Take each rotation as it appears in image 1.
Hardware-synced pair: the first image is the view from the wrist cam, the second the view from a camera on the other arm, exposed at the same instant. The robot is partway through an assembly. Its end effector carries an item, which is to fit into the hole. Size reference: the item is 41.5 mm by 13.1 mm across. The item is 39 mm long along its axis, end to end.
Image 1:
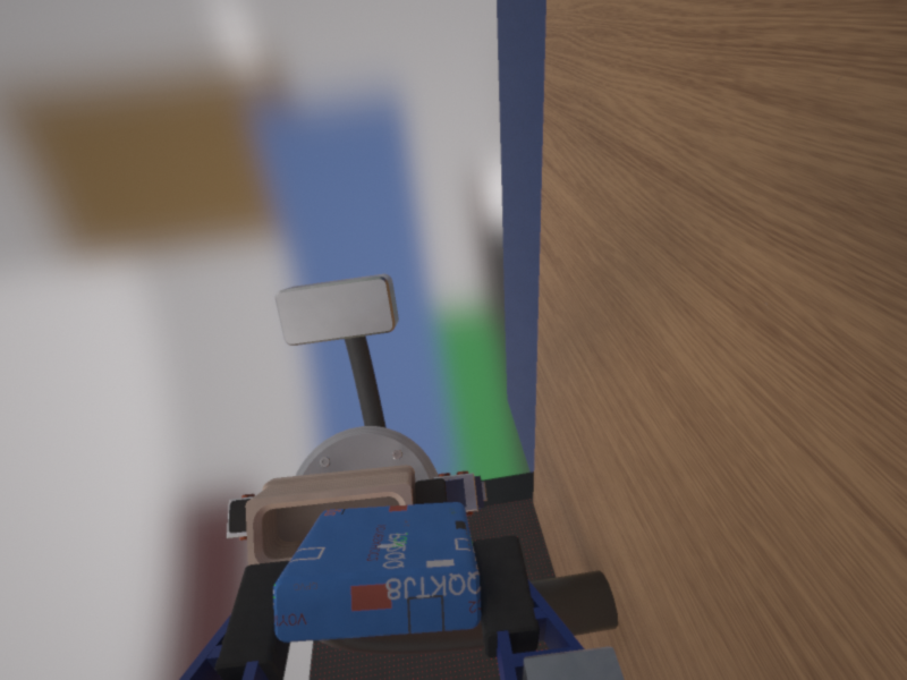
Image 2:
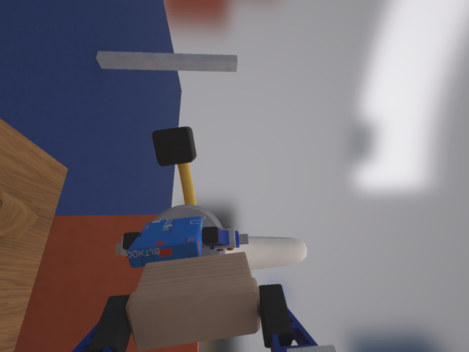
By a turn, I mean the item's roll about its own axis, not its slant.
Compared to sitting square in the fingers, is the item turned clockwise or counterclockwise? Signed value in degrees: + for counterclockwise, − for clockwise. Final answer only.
-3

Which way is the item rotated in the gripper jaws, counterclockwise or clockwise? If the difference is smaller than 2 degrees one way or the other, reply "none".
Clockwise
